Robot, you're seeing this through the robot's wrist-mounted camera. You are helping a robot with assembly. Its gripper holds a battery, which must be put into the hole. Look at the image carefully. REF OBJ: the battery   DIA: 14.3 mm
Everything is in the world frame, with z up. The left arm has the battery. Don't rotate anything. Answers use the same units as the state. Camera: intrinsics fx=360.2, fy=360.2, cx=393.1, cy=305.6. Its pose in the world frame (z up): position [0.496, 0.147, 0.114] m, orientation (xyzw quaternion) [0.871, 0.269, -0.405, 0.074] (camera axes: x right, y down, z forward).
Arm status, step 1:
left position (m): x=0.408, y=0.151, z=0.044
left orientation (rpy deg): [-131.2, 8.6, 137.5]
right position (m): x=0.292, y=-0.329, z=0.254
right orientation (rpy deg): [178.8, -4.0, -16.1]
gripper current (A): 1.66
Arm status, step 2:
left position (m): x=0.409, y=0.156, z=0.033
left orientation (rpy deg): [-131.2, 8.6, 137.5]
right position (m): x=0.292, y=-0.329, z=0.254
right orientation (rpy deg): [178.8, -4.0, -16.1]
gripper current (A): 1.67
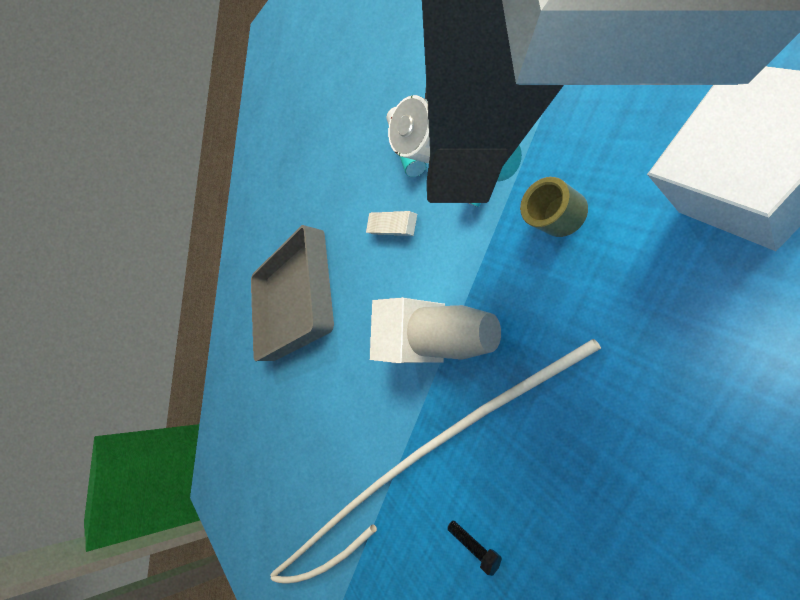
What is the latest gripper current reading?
1.67 A

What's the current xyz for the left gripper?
x=0.409, y=0.156, z=0.033
